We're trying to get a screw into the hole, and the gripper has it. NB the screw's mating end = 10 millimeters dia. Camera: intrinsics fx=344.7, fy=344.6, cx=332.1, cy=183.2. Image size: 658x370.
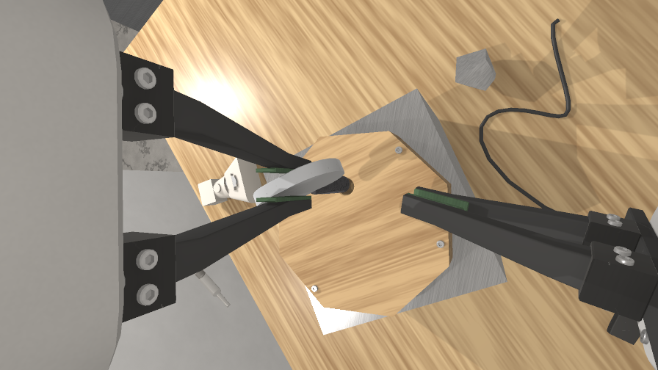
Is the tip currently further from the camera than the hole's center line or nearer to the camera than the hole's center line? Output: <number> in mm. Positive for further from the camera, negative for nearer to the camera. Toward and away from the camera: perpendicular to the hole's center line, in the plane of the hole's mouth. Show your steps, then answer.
Tip at (342, 184), hole at (345, 186)
Gap along the axis ≈ 15.8 mm
Pushed straight in, it lands at (351, 184)
Its miss has a component of 6.2 px nearer to the camera
Scale that way ≈ 1.52 px/mm
Offset = 6.2 / 1.52 = 4.1 mm
So: -4.1
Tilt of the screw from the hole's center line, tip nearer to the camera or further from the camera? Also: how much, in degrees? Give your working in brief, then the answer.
Tip at (342, 184)
50 mm back along its center line: (295, 184)
If it were straight, that would be at (299, 184)
The difference has a component of 4.4 px further from the camera
At about 1.99 px/mm, that's 4.4 / 1.99 = 2.2 mm
Its tail end leans asin(2.2 / 50) = 3° that way, so its tip points nearer to the camera
So: nearer, 3°
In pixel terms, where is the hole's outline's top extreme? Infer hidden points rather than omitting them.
(345, 177)
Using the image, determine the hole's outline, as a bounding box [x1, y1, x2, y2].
[337, 177, 353, 195]
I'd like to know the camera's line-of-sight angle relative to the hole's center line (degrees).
21°
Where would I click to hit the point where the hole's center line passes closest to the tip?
(335, 186)
